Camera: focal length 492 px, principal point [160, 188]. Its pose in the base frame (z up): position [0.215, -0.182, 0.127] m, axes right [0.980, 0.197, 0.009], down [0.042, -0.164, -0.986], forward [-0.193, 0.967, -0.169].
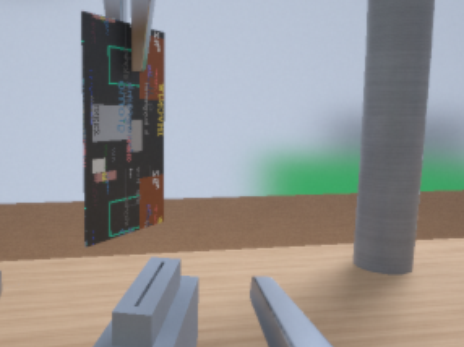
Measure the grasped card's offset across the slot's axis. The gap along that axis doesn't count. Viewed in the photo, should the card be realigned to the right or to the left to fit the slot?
Right

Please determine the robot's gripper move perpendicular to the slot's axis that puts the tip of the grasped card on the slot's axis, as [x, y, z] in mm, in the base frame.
[9.3, 3.9, 0.0]

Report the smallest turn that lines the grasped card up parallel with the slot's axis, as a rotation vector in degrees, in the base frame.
[1, 0, 0]

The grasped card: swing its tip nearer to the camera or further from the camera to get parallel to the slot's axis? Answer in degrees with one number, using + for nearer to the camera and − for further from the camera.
-1

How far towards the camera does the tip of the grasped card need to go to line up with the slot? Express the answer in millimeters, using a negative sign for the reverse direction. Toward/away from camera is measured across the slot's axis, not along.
-1.6

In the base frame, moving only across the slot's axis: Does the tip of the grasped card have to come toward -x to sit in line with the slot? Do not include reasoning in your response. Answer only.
no

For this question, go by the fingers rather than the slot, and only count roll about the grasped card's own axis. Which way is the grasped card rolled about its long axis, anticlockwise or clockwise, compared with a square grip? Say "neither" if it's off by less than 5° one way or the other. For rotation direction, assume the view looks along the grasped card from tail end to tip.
clockwise

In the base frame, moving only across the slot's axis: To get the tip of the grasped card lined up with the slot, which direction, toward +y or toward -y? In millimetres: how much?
+y, 3.9 mm

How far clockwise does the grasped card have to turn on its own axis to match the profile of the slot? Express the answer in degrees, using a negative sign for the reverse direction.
-21

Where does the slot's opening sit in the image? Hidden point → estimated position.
[151, 281]

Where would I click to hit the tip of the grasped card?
[128, 233]

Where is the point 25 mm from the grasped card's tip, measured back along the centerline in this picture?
[128, 174]

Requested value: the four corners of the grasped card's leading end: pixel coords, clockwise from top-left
[87, 246], [160, 222], [161, 222], [89, 246]

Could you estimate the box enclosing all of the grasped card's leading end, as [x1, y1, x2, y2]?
[87, 222, 161, 246]

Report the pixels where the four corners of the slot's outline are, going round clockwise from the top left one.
[161, 262], [164, 262], [138, 305], [134, 305]

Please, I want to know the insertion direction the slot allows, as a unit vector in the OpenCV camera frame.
[-0.01, 0.99, 0.17]

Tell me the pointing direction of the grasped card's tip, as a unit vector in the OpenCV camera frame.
[-0.01, 0.99, 0.15]

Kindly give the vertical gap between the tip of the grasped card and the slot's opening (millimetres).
22.1 mm

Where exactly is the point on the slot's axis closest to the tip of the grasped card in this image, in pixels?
[151, 232]

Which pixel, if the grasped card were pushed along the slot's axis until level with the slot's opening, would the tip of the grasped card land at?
[128, 283]

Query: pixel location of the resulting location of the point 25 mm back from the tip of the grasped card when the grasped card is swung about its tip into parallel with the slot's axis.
[128, 175]
